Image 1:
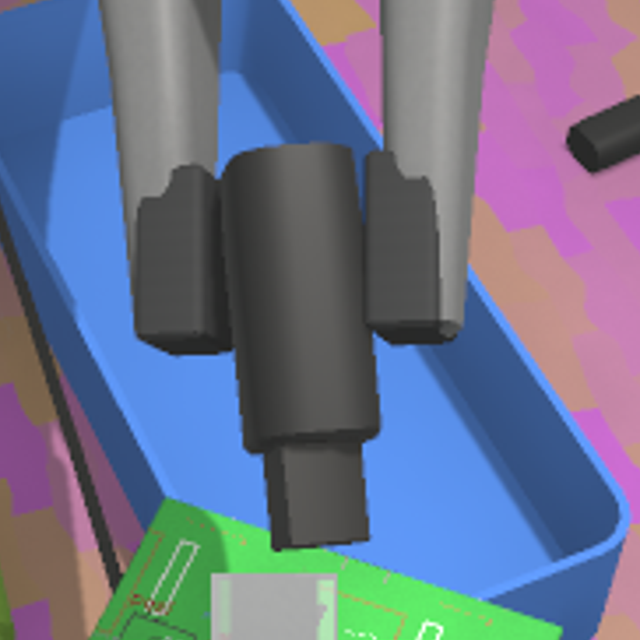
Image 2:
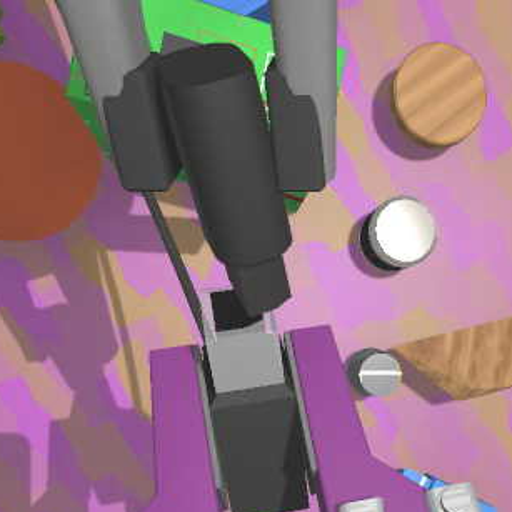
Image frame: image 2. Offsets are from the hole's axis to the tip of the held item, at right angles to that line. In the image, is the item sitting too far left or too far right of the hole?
Right
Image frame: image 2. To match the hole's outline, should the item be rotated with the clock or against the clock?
with
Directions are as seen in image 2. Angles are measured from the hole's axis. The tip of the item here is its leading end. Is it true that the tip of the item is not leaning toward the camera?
Yes
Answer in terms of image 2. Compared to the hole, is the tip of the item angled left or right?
Right.
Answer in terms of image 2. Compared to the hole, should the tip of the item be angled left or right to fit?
Left.
